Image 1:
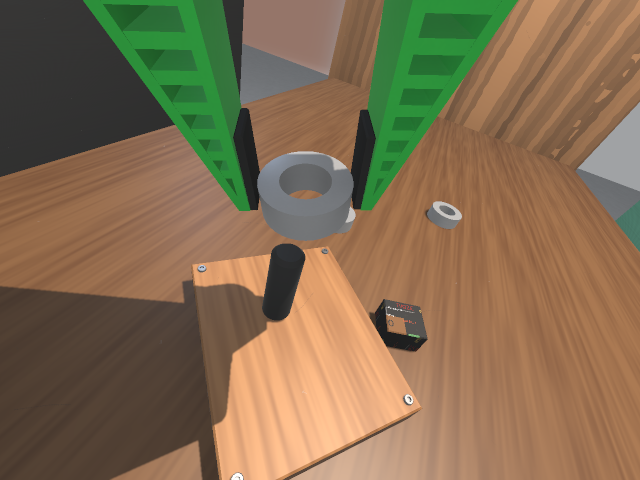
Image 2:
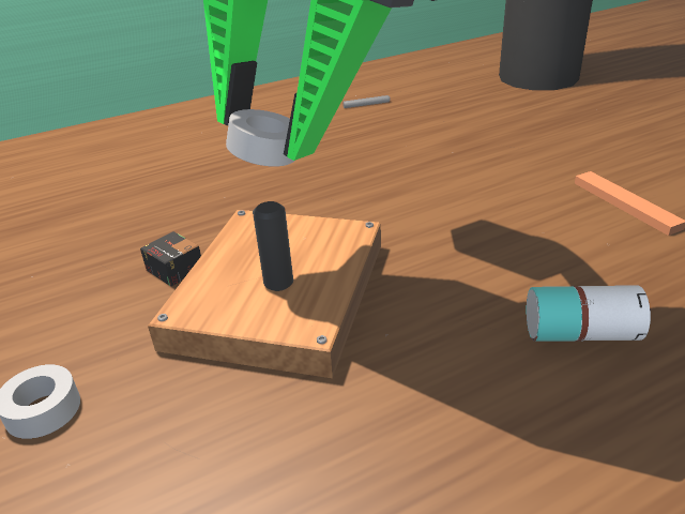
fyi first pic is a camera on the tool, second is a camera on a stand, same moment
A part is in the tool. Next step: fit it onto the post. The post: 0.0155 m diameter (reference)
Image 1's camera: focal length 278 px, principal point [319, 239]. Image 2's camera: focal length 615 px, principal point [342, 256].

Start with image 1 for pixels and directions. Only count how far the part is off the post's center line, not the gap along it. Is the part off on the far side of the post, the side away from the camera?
No

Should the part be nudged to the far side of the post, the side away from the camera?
Yes

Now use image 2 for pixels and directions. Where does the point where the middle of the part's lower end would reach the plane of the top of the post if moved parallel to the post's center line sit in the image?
[269, 203]

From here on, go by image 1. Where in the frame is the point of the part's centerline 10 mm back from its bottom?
[305, 186]

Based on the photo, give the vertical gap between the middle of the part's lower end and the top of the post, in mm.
28

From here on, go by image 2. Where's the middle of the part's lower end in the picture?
[261, 150]

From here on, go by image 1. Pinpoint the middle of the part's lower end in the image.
[305, 206]

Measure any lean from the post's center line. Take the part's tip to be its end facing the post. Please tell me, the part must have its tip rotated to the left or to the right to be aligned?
To the left.

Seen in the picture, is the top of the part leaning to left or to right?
left

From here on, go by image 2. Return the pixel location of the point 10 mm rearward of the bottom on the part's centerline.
[265, 129]

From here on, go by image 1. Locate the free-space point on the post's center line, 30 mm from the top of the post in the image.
[302, 196]

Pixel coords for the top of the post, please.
[289, 252]

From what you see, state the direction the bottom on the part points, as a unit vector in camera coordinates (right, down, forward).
[-0.03, 0.60, 0.80]

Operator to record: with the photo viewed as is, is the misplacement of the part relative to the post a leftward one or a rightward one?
Rightward

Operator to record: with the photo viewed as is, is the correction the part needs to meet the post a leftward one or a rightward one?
Leftward

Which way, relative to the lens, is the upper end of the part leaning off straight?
Toward the lens

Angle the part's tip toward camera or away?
toward

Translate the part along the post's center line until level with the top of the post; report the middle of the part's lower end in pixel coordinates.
[293, 257]

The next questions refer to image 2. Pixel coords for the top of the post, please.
[268, 207]
